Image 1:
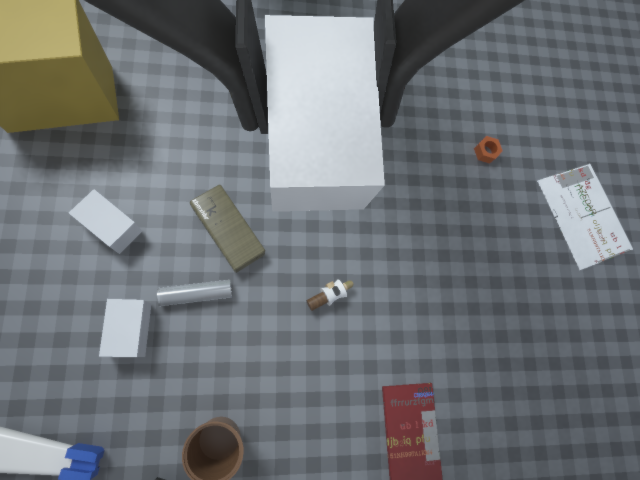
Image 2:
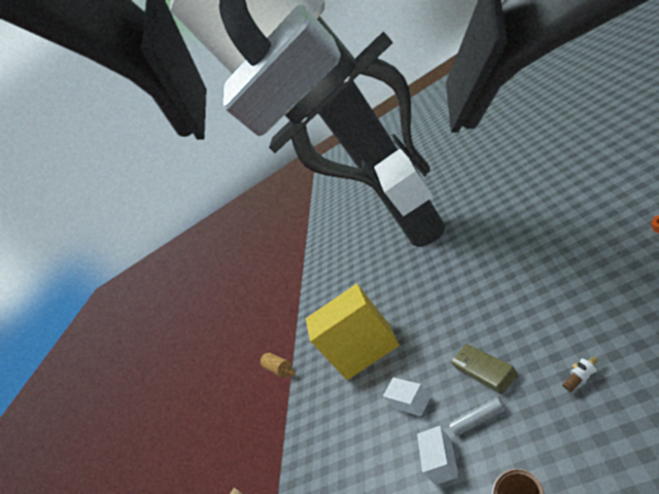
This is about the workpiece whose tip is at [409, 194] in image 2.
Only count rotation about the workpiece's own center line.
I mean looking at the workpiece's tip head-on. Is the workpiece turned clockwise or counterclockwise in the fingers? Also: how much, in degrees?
Clockwise, 6°
